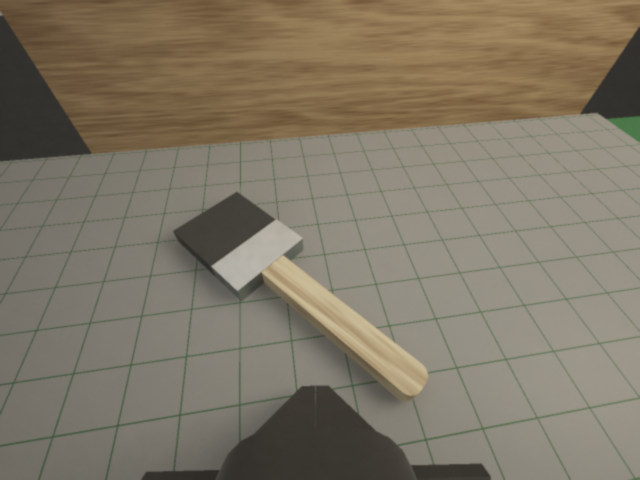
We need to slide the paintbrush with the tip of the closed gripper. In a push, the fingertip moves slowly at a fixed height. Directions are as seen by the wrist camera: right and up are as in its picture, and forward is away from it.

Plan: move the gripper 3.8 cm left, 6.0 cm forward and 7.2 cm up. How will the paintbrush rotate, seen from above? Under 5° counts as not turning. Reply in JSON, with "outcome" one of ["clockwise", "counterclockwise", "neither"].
{"outcome": "neither"}

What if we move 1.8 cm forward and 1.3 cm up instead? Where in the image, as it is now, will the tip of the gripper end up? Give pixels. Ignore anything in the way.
(315, 352)
